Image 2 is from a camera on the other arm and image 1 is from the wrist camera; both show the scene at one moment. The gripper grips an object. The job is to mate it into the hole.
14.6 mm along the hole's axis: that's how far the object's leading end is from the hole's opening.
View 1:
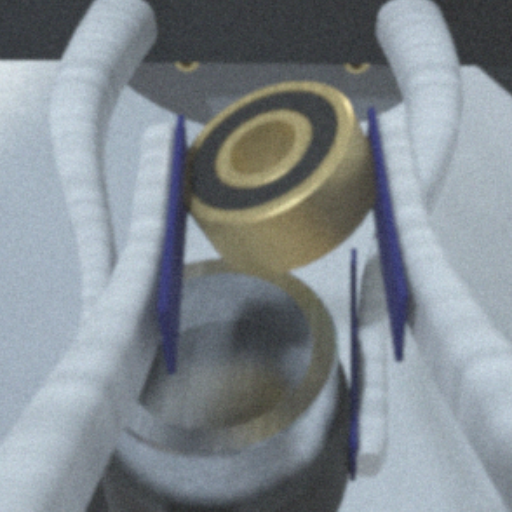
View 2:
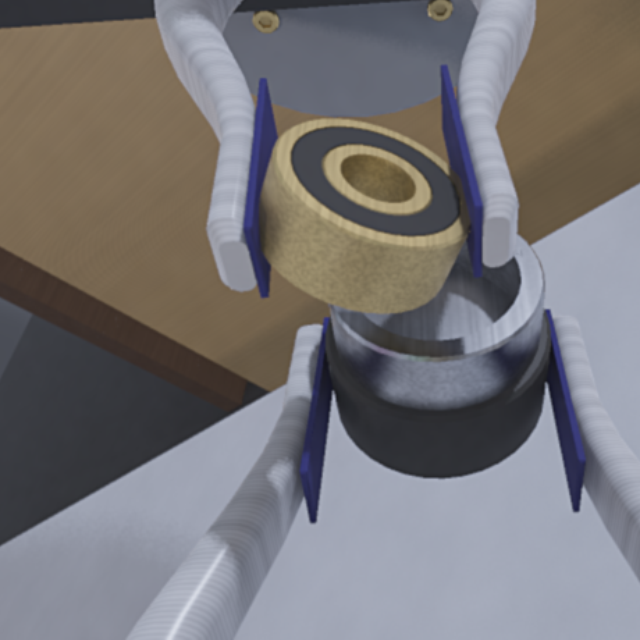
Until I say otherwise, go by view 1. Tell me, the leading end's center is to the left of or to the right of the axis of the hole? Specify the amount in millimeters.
Right, 10.0 mm
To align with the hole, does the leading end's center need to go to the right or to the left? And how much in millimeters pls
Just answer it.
Left, 10.0 mm
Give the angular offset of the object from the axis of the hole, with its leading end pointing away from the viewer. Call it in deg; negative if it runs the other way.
1
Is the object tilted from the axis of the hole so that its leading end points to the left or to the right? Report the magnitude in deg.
Right, 23°
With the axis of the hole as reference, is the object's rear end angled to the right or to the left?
Left
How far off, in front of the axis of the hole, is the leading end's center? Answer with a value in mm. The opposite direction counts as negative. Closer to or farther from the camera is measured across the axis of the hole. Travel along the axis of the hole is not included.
-8.3
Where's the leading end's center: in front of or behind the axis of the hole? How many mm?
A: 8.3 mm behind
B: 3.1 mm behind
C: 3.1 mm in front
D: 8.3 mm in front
A
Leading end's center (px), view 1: (294, 198)
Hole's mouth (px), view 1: (217, 345)
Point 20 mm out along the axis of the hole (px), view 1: (205, 220)
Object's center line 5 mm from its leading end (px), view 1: (276, 169)
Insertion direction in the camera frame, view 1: [0.00, 0.83, 0.56]
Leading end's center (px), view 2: (353, 242)
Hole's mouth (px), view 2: (436, 276)
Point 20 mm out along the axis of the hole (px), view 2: (431, 148)
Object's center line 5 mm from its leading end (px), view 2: (367, 206)
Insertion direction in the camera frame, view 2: [0.01, 0.73, 0.69]
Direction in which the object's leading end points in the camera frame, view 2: [-0.37, 0.72, 0.59]
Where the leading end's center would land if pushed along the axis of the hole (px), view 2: (365, 332)
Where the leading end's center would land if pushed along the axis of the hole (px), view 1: (296, 284)
